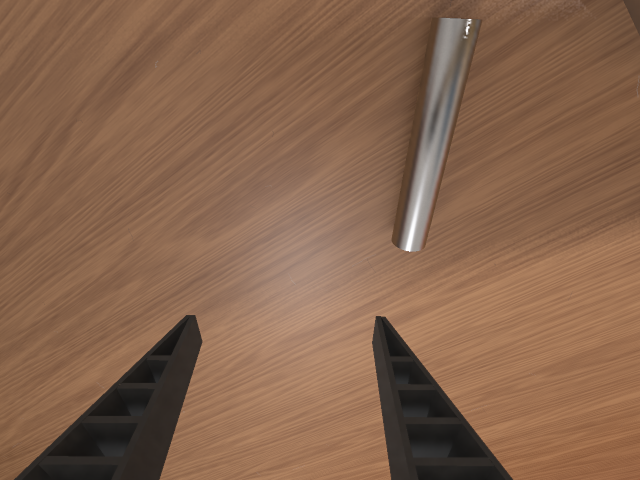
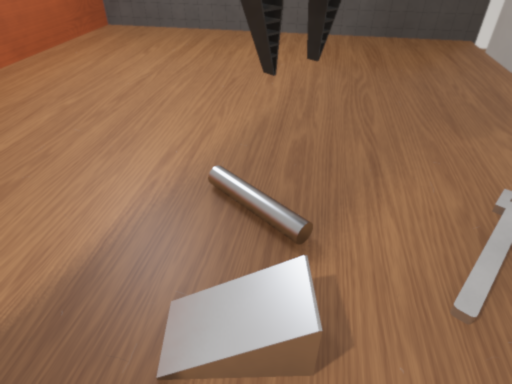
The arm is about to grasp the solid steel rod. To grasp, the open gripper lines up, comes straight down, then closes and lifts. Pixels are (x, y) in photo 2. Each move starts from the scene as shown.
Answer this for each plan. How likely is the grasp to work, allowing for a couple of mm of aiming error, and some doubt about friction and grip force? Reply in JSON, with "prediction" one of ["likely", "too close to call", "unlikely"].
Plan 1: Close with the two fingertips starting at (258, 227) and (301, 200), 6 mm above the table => {"prediction": "likely"}
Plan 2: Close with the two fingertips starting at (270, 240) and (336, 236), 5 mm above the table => {"prediction": "unlikely"}
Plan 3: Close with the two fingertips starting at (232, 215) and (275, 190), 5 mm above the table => {"prediction": "likely"}
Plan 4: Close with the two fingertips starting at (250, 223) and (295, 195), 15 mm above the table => {"prediction": "too close to call"}
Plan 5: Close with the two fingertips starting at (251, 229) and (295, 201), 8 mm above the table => {"prediction": "likely"}
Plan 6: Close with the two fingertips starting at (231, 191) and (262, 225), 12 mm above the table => {"prediction": "unlikely"}
